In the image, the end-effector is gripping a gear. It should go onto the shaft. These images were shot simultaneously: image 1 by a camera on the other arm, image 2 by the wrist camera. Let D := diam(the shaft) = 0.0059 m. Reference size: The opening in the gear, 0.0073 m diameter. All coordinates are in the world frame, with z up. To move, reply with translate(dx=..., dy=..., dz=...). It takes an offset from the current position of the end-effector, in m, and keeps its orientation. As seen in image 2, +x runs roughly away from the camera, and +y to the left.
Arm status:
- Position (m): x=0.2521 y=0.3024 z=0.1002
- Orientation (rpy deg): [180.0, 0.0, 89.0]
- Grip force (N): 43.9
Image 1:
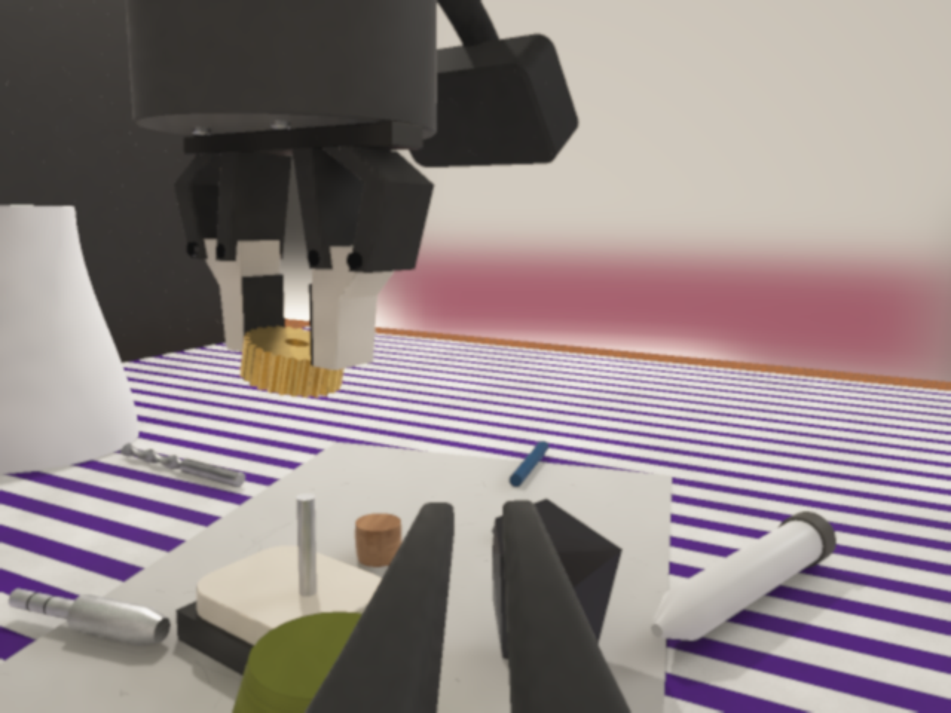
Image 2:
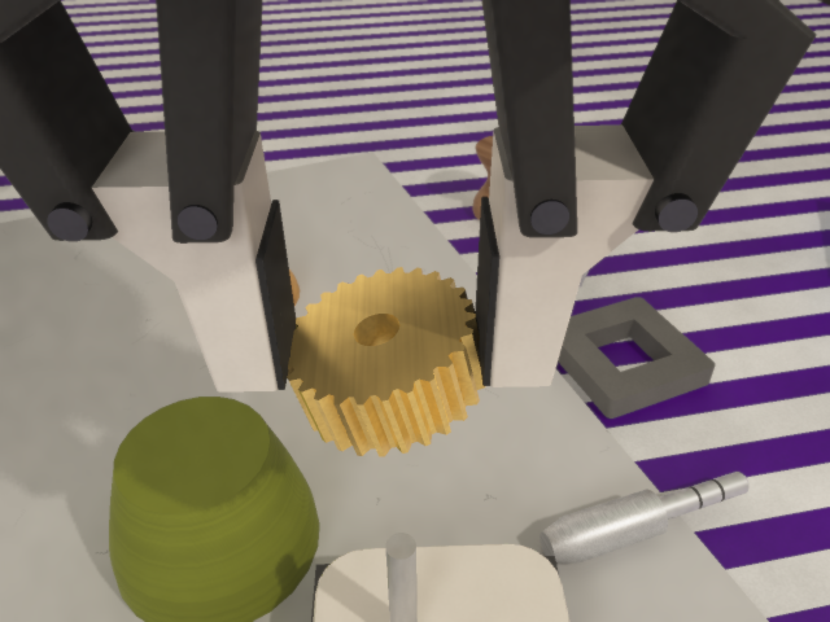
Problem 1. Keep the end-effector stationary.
translate(dx=0.0000, dy=0.0000, dz=0.0000)
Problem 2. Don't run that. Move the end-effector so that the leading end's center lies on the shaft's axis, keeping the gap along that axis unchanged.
translate(dx=-0.0044, dy=0.0000, dz=0.0000)
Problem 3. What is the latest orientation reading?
[180.0, 0.0, 89.0]
